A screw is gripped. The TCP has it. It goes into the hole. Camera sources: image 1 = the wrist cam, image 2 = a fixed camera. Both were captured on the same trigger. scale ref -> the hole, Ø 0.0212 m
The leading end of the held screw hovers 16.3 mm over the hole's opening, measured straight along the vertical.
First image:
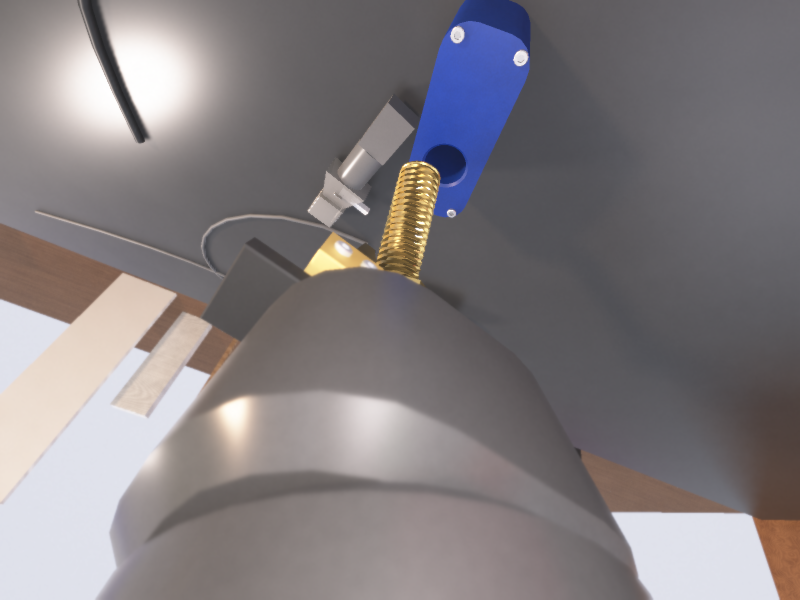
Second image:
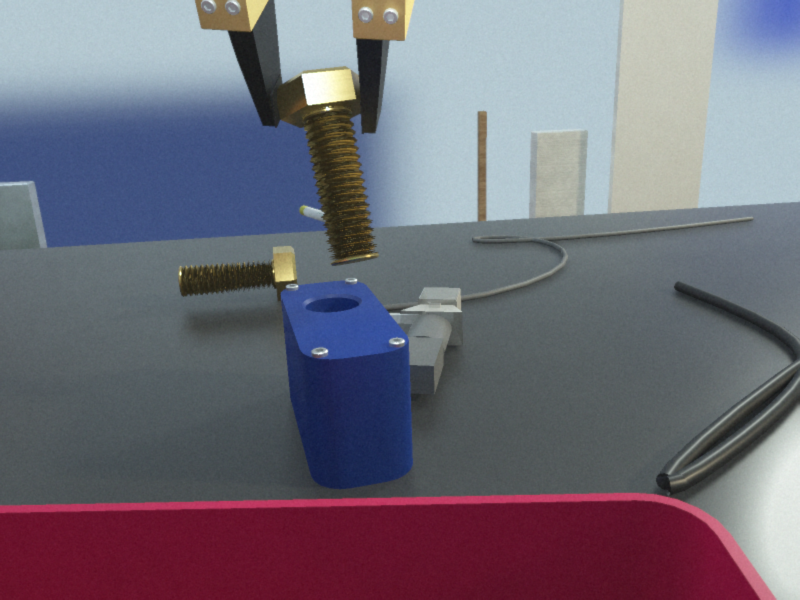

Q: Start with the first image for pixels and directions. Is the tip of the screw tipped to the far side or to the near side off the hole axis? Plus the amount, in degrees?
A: Near side, 18°
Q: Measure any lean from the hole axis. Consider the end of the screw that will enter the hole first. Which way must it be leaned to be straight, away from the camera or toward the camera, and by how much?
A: Away from the camera, 18°
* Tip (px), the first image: (420, 174)
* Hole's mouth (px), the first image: (444, 166)
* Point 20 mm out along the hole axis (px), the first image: (437, 189)
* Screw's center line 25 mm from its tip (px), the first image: (409, 219)
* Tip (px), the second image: (355, 261)
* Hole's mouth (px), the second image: (332, 302)
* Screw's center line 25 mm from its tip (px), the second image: (343, 198)
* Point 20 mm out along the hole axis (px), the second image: (328, 253)
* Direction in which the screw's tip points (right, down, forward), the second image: [0.19, 0.98, 0.02]
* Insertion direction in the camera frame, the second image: [0.03, 0.95, 0.31]
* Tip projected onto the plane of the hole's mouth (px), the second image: (357, 301)
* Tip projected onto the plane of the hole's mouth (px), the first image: (427, 156)
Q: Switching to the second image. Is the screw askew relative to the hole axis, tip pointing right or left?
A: Right
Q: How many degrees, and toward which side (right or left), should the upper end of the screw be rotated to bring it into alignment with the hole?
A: 7° to the right
